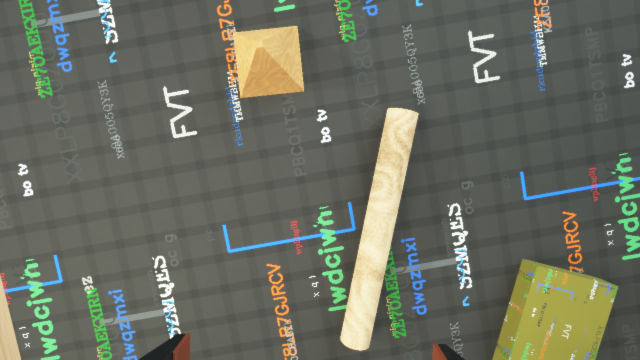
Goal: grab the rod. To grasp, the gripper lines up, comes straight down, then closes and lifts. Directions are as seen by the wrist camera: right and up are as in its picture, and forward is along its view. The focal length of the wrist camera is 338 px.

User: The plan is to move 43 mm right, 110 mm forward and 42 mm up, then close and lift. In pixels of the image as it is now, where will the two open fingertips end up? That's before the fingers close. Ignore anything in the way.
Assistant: (306, 216) and (441, 222)

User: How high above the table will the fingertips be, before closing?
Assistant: 7 mm

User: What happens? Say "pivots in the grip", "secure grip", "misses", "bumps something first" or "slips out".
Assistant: secure grip
